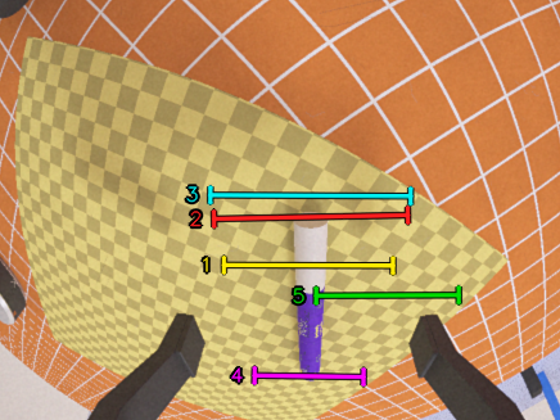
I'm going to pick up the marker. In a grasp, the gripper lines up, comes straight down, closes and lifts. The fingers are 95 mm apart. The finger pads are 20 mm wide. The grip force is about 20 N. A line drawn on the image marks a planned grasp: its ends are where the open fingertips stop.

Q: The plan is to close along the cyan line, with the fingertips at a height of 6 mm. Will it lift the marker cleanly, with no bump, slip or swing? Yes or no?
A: No
